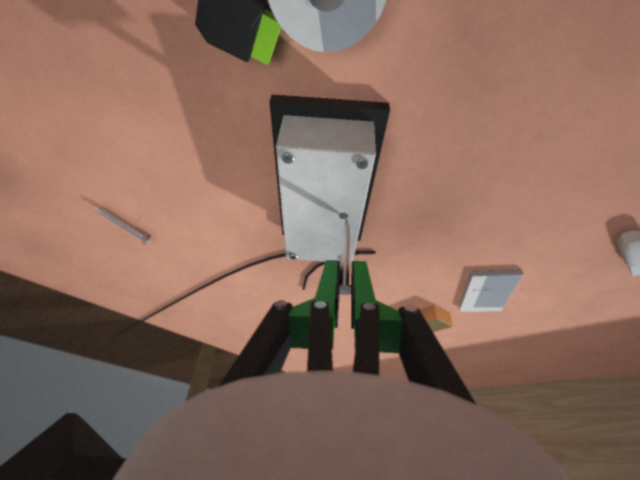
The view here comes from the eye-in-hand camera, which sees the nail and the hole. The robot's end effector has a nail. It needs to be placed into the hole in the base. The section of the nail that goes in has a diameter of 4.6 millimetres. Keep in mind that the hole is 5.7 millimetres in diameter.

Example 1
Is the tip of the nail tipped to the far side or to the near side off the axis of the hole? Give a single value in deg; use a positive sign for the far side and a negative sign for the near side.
-1
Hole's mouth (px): (343, 215)
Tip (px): (346, 219)
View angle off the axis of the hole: 48 degrees
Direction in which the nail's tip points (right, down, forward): [0.07, -0.80, 0.59]
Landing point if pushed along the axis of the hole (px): (346, 217)
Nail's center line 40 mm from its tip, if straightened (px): (345, 278)
